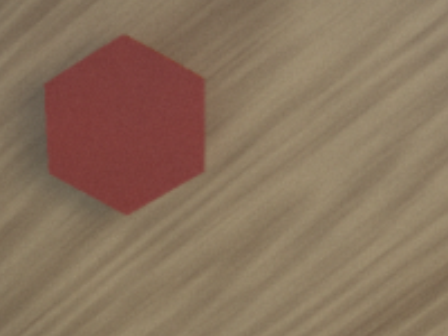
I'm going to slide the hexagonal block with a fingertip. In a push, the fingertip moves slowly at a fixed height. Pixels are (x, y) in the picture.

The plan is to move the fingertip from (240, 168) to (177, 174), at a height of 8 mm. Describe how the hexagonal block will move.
It slides, and turns clockwise by about 10° (seen from above).

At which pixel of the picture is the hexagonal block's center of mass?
(126, 124)

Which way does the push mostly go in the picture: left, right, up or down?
left
